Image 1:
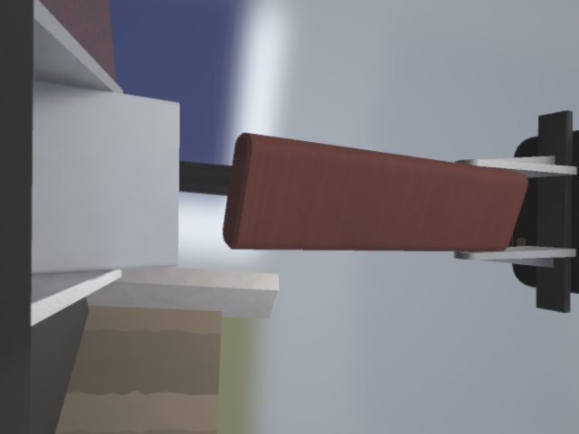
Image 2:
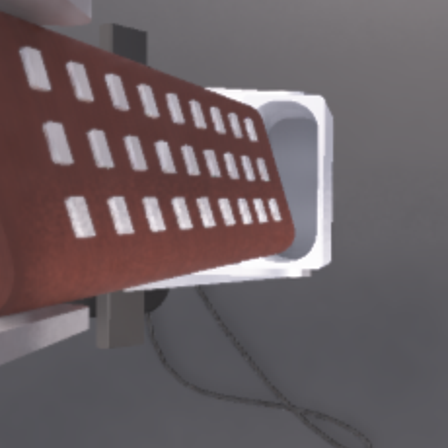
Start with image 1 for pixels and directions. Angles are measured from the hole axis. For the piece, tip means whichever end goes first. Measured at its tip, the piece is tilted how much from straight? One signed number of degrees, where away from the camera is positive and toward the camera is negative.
+7°
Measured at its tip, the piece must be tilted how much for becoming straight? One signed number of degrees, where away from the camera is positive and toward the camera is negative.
-7°
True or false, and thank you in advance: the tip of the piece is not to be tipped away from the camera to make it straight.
True
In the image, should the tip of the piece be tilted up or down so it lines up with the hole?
down
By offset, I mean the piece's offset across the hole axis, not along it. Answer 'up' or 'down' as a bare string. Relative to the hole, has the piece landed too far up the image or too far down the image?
down
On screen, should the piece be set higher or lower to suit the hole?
higher
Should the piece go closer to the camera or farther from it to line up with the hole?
Farther
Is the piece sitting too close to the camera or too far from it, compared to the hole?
Too close
